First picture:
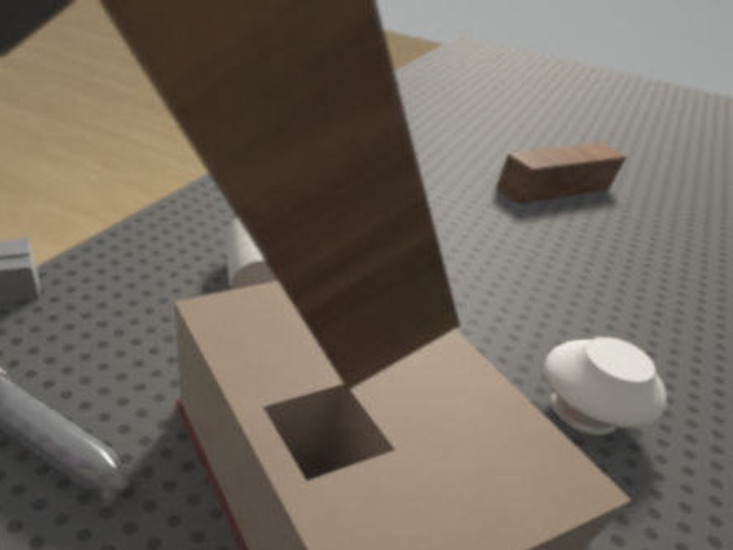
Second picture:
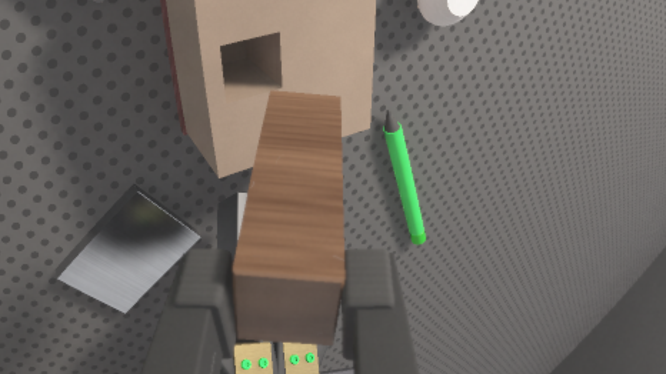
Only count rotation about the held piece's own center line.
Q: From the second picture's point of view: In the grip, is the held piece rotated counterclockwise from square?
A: no
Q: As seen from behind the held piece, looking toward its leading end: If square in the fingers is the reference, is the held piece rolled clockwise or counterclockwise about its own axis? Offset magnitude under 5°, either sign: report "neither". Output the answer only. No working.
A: clockwise
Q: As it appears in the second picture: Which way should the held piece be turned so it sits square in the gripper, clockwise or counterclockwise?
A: counterclockwise
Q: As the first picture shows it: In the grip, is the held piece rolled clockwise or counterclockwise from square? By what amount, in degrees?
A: 6° clockwise
